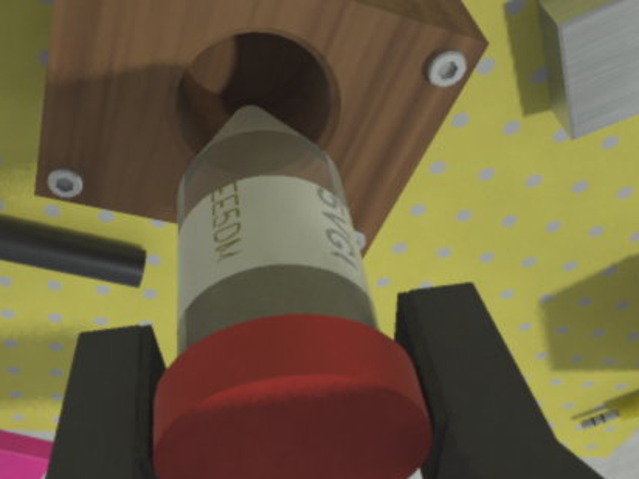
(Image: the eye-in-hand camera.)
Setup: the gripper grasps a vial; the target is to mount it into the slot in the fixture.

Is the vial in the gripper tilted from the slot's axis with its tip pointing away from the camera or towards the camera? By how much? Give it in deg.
0 degrees
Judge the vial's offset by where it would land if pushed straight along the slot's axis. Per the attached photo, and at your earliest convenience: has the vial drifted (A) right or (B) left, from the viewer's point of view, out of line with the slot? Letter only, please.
B
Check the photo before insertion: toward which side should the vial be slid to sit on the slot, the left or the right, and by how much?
The right, 1 mm
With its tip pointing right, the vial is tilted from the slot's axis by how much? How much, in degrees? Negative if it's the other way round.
0
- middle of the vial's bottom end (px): (249, 122)
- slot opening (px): (253, 114)
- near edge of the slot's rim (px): (243, 37)
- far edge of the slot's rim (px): (262, 179)
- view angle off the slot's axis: 31 degrees
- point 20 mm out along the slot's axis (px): (262, 180)
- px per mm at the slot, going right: 5.5
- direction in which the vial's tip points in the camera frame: [-0.07, -0.75, 0.65]
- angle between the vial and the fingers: 0 degrees
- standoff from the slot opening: 2 mm
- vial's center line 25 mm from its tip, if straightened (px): (261, 209)
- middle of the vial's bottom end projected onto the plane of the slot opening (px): (249, 116)
